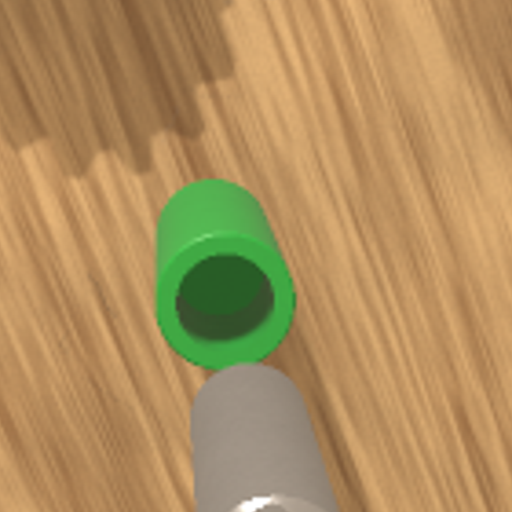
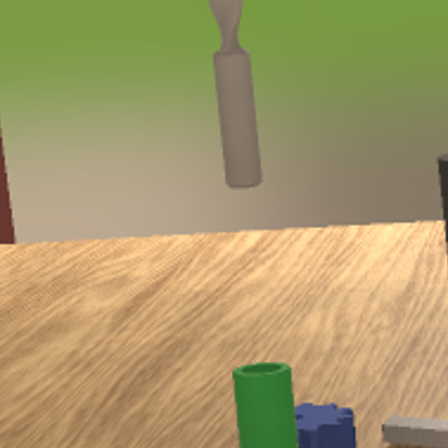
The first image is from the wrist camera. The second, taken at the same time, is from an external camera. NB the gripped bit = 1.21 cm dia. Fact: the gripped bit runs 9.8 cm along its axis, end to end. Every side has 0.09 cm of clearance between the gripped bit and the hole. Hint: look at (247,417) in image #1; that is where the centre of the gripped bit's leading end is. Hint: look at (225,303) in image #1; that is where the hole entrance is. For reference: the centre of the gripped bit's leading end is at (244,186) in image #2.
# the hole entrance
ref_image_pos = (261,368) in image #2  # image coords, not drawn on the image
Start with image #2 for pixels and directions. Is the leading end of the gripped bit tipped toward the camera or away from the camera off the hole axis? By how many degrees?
0.4 deg away
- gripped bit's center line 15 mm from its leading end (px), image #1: (256,460)
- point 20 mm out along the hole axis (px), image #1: (231,334)
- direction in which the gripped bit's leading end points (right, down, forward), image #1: [0.01, -0.33, 0.94]
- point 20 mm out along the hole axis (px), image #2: (255,310)
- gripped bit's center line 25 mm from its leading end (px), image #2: (236,109)
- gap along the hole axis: 61.8 mm
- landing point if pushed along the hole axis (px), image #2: (262,368)
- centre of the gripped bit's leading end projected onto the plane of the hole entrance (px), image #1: (225,298)
